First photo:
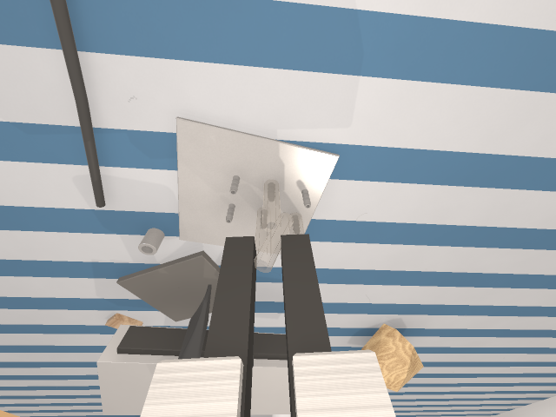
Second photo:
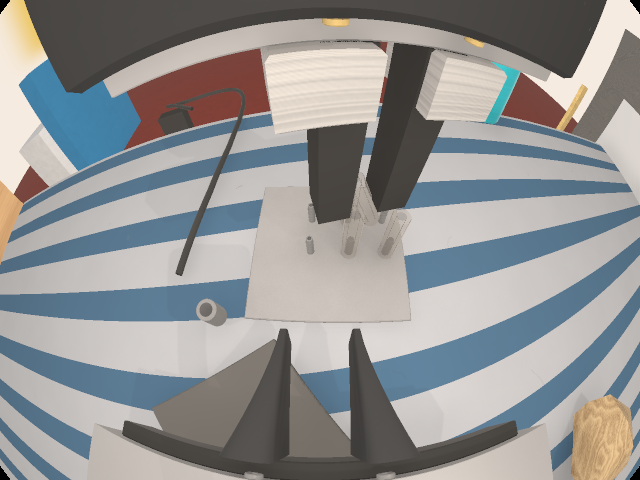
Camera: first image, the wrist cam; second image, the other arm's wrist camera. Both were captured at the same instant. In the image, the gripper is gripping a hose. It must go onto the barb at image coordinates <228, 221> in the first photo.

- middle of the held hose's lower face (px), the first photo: (286, 218)
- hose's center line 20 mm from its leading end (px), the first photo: (273, 243)
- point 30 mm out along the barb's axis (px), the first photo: (219, 263)
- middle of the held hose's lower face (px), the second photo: (370, 218)
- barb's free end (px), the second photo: (309, 238)
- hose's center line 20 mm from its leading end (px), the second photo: (362, 198)
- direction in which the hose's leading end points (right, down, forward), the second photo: [0.37, 0.37, 0.85]
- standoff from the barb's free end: 0.20 cm
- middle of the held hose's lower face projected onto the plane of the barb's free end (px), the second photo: (370, 220)
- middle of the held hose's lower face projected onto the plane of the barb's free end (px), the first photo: (286, 216)
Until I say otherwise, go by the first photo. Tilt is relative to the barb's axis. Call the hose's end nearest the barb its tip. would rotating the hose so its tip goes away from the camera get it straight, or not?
yes
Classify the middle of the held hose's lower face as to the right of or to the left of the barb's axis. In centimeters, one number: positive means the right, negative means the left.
3.24
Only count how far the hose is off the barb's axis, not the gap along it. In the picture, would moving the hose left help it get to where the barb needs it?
Yes
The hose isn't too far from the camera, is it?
No, it isn't.
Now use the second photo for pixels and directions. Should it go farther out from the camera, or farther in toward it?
Farther in toward the camera, 14.5 mm.
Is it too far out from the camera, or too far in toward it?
Too far out from the camera, 14.5 mm.
